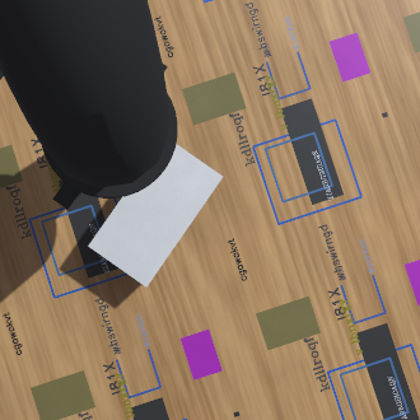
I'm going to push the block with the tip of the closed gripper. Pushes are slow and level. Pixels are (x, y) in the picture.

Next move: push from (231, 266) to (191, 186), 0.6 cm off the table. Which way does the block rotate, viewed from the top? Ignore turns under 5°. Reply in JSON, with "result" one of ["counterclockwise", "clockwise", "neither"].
{"result": "counterclockwise"}
